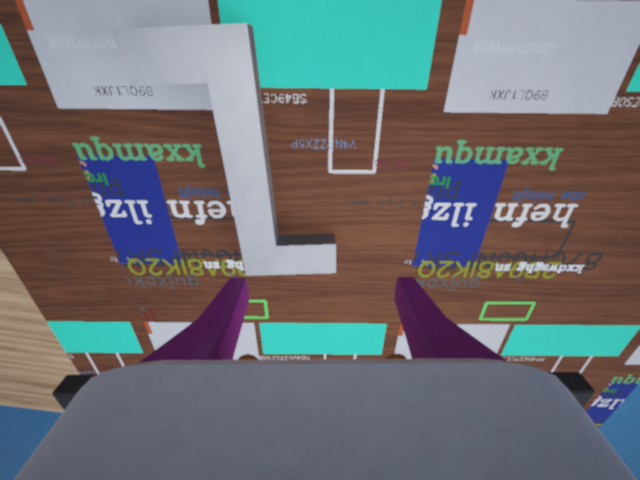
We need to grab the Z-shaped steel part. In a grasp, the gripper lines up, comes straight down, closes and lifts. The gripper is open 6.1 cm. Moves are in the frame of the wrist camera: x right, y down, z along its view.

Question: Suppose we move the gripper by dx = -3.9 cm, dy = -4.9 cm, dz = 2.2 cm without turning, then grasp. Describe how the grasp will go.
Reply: It's held firmly, and lifts cleanly.

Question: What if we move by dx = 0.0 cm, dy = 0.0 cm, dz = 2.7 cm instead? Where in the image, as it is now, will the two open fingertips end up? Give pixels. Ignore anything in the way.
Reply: (260, 280) and (382, 279)

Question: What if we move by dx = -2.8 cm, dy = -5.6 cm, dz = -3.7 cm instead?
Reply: (122, 116) and (332, 114)

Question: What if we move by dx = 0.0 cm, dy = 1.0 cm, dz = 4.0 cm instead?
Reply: (265, 295) and (377, 294)
